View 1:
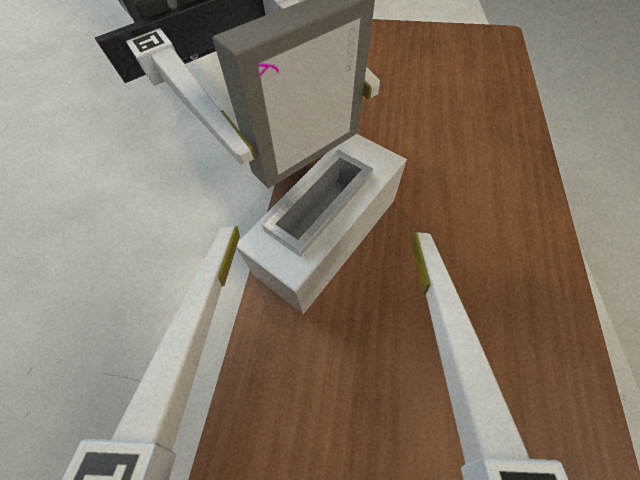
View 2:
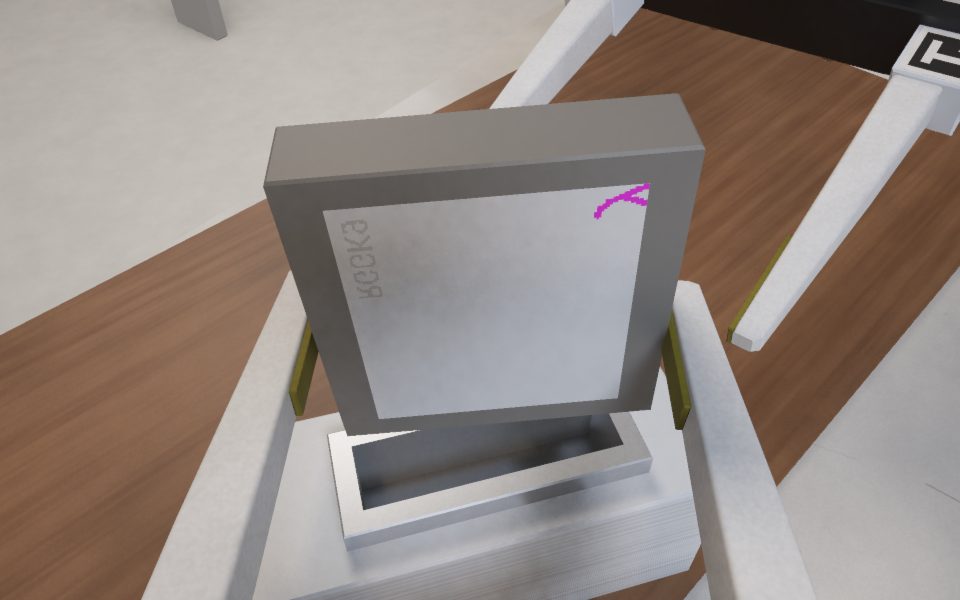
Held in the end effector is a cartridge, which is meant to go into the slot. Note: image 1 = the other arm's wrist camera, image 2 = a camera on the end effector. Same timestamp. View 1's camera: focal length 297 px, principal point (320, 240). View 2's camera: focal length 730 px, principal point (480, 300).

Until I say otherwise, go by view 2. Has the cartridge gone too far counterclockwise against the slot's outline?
No
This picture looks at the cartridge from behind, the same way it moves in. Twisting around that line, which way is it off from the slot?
Clockwise.
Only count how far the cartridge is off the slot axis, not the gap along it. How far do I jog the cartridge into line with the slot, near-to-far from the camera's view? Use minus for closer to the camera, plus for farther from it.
+7 mm
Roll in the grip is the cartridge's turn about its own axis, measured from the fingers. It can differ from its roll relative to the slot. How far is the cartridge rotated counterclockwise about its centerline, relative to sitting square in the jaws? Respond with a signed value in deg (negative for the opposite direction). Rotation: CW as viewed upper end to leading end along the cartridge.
6.1
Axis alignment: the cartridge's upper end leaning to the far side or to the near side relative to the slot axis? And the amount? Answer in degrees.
0.7° to the near side
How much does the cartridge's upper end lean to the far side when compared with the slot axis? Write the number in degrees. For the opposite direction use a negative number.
-0.7
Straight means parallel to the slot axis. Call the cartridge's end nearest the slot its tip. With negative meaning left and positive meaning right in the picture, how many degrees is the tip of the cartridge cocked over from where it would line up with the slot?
2.6°
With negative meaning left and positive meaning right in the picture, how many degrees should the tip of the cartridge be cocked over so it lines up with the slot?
-2.6°
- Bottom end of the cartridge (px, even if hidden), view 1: (307, 152)
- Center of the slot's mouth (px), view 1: (320, 195)
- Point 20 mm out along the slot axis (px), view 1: (319, 171)
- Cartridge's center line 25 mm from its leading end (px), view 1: (304, 106)
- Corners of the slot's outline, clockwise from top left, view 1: (339, 157), (362, 169), (297, 240), (274, 224)
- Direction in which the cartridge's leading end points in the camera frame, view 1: [0.01, 0.50, 0.87]
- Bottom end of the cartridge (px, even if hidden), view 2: (496, 395)
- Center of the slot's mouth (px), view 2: (487, 445)
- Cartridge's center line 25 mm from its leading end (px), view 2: (491, 305)
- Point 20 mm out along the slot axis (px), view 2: (487, 391)
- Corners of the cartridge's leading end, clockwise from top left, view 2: (353, 382), (633, 357), (647, 409), (350, 435)
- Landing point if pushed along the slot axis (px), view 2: (494, 473)
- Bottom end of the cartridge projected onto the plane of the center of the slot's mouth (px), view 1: (310, 188)
